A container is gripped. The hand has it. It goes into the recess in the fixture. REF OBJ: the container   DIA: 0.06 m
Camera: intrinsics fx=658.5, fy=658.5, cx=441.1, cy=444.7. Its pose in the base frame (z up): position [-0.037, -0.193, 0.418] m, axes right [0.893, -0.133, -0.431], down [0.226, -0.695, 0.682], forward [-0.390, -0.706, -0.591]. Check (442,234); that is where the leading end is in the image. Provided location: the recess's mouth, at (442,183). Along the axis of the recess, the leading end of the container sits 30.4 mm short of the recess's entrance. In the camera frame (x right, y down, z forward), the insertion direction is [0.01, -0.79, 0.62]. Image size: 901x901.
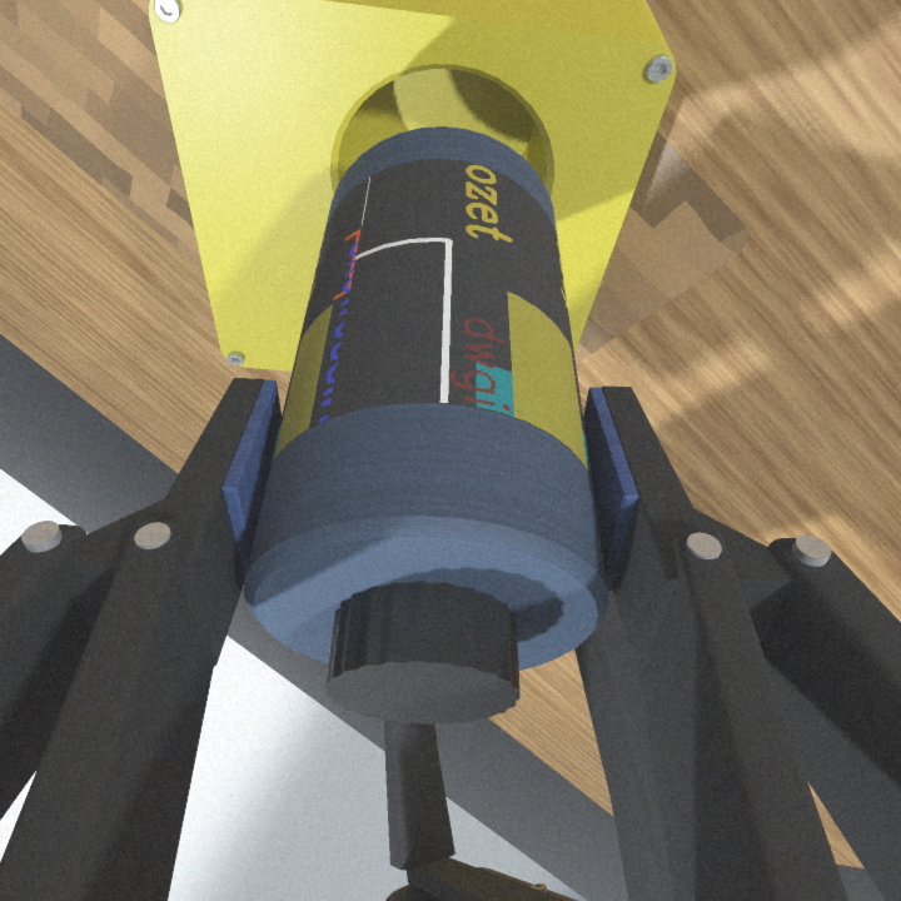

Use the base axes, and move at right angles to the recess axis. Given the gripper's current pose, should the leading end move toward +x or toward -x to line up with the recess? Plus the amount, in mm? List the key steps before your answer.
Move to the right ≈ -0.3 mm, along [0.89, -0.15, -0.42]
Move further from the camera ≈ 3.0 mm, along [-0.19, -0.98, -0.04]
x: -0.3 × 0.89 + 3.0 × -0.19 = -0.8 mm
So: -x, 0.8 mm

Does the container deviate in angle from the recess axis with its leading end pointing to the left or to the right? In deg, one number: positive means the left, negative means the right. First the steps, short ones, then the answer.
Leading end at (442,234)
50 mm back along its center line: (436,366)
If it were straight, that would be at (439,367)
The difference has a component of 2.6 px to the left
At about 4.51 px/mm, that's 2.6 / 4.51 = 0.6 mm
Its tail end leans asin(0.6 / 50) = 1° that way, so its leading end points to the right
So: -1

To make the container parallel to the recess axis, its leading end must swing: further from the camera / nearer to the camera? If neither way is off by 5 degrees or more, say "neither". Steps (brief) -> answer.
If it were straight, the container would be seen about 34° from end-on
It's seen about 34° from end-on
Its tail end leans 34 - 34 = 0°
So: neither

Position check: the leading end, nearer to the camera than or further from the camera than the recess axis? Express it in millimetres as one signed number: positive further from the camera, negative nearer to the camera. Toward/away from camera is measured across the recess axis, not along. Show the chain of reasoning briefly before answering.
Leading end at (442,234), recess at (442,183)
Gap along the axis ≈ 30.4 mm
Pushed straight in, it lands at (443,173)
Its miss has a component of 9.3 px nearer to the camera
Scale that way ≈ 3.13 px/mm
Offset = 9.3 / 3.13 = 3.0 mm
So: -3.0

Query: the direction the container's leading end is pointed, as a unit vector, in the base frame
[-0.40, 0.11, -0.91]

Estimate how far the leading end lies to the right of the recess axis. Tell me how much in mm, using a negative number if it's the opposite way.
0.3

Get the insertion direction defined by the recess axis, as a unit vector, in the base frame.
[-0.41, 0.11, -0.91]
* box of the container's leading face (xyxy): [337, 131, 547, 314]
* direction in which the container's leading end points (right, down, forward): [0.03, -0.79, 0.62]
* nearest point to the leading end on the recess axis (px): (440,243)
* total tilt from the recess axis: 1 degree
